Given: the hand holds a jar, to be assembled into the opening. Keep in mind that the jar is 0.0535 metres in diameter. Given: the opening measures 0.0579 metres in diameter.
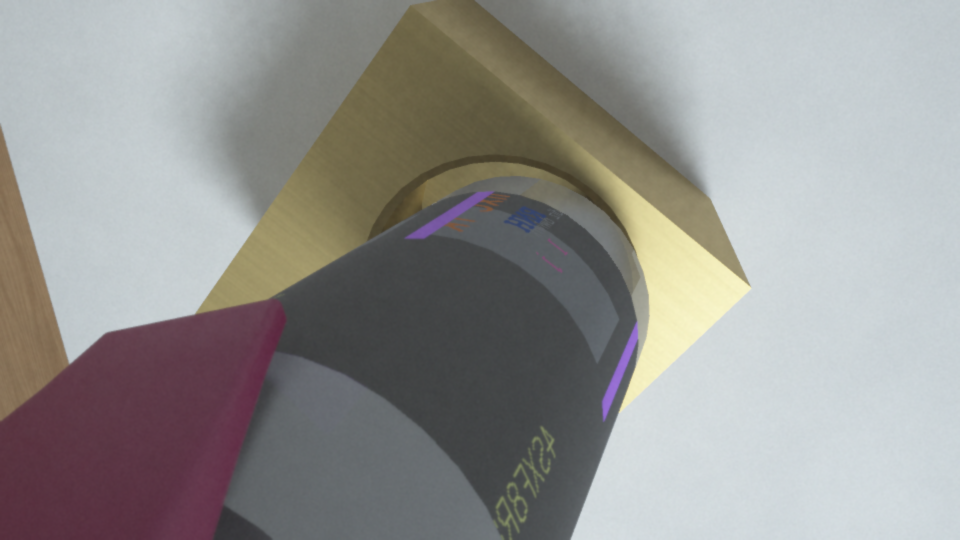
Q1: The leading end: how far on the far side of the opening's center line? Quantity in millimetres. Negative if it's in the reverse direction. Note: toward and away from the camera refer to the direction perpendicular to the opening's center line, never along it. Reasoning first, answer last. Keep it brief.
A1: Leading end at x=522, y=299, opening at x=498, y=294
Gap along the axis ≈ 5.0 mm
Pushed straight in, it lands at x=524, y=290
Its miss has a component of 11.2 px nearer to the camera
Scale that way ≈ 4.24 px/mm
Offset = 11.2 / 4.24 = 2.6 mm
Final answer: -2.6

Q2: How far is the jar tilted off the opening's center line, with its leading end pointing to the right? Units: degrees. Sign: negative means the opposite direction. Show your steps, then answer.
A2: Leading end at x=522, y=299
50 mm back along its center line: x=429, y=408
If it were straight, that would be at x=490, y=427
The difference has a component of 64.0 px to the left
At about 6.56 px/mm, that's 64.0 / 6.56 = 9.8 mm
Its tail end leans asin(9.8 / 50) = 11° that way, so its leading end points to the right
Final answer: 11

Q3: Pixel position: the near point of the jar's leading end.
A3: x=554, y=190

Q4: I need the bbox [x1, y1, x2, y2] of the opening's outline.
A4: [369, 164, 632, 410]

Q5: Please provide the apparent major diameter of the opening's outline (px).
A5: 266 px

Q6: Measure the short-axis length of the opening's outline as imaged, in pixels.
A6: 243 px

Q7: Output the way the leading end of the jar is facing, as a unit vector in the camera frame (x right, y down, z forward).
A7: [0.33, -0.30, 0.89]

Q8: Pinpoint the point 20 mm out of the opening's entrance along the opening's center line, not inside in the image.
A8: x=485, y=334

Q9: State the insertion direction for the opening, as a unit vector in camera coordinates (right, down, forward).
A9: [0.15, -0.35, 0.92]

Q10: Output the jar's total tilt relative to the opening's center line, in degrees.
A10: 11°
